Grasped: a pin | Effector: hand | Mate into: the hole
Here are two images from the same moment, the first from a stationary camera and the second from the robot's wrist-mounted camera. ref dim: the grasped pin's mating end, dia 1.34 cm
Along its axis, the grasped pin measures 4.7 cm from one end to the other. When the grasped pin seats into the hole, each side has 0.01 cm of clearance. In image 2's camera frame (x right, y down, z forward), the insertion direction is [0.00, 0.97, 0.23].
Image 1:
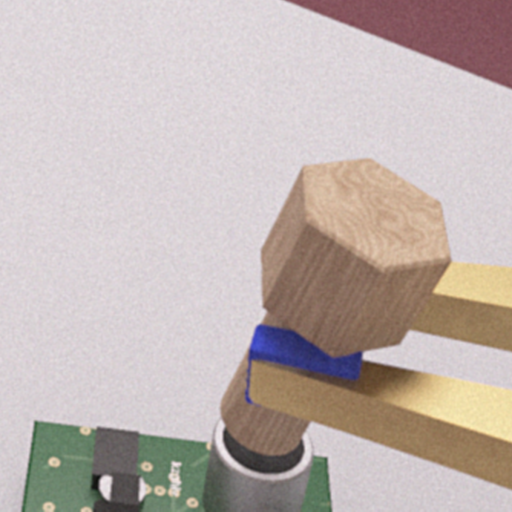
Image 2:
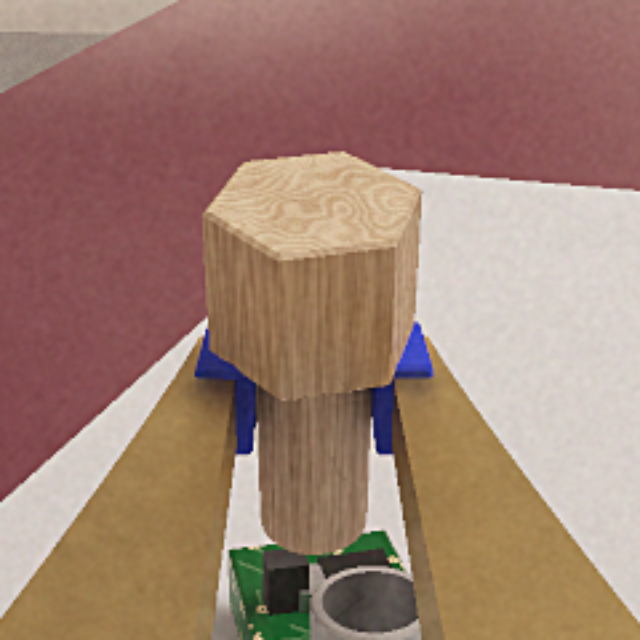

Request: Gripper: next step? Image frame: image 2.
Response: Tilt the pin's back end 12.2° away from the camera, pivoting on its bottom. Shift the pin 7.9 mm right. Then guide it straight in.
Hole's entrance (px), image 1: [263, 441]
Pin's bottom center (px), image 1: [260, 418]
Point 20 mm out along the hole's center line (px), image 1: [280, 355]
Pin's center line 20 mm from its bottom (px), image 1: [306, 336]
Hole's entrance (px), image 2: [373, 601]
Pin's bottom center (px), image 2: [313, 516]
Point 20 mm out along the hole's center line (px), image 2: [378, 475]
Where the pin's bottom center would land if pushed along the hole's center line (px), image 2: [313, 598]
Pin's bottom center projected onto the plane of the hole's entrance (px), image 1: [249, 475]

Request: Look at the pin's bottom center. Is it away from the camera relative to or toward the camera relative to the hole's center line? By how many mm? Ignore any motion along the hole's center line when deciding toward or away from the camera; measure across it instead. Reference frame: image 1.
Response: 7.8 mm toward

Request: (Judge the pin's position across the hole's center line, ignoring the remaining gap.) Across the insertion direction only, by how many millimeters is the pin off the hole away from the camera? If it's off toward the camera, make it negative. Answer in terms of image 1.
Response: -7.8 mm
